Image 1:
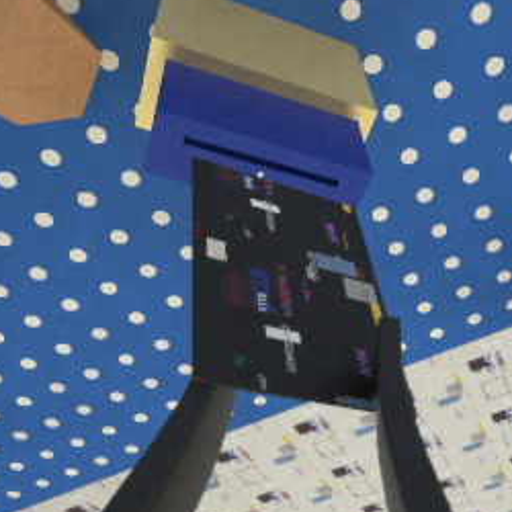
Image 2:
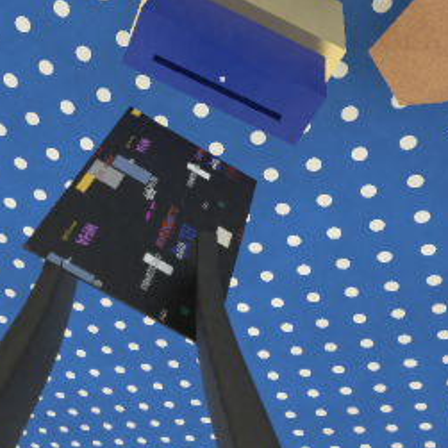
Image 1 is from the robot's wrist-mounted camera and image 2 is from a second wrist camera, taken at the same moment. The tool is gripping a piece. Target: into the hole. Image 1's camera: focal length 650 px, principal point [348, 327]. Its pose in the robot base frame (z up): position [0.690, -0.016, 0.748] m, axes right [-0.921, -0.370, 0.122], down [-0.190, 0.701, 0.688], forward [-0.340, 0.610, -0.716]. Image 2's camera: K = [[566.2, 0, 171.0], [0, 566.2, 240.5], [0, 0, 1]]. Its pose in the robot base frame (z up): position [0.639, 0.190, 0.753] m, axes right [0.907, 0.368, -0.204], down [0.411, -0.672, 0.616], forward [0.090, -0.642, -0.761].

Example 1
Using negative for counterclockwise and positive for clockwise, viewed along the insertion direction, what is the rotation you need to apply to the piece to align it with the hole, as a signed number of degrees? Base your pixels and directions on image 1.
-4°
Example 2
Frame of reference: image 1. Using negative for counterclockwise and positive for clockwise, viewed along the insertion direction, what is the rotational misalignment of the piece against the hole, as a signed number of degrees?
+4°
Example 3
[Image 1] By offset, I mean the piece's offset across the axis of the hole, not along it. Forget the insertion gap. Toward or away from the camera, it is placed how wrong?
Too much toward the camera
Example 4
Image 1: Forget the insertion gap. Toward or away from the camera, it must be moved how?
Away from the camera
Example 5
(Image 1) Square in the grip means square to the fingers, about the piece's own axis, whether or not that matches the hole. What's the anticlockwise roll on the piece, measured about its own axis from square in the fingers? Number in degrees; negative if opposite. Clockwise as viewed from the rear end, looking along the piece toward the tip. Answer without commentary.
-27
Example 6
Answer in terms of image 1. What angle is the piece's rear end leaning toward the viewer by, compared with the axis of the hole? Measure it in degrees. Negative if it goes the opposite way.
-2
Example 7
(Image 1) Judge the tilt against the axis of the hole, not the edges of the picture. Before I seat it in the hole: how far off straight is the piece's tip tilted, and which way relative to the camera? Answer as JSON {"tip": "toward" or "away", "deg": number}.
{"tip": "toward", "deg": 2}
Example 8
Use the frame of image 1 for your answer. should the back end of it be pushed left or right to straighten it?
left
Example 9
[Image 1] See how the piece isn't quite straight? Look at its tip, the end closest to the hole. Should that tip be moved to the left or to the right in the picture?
Right
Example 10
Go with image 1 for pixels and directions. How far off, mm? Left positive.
-3.9 mm
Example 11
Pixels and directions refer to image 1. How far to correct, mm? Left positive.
3.9 mm
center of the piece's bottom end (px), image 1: [277, 184]
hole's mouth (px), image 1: [263, 163]
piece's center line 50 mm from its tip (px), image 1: [295, 291]
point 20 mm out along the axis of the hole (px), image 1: [265, 194]
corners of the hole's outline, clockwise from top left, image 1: [184, 136], [339, 181], [336, 187], [183, 144]
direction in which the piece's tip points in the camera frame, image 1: [-0.17, -0.71, 0.69]
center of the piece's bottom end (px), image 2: [193, 144]
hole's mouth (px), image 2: [217, 88]
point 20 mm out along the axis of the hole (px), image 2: [210, 110]
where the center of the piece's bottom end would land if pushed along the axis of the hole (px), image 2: [206, 109]
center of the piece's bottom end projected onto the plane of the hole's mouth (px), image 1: [273, 138]
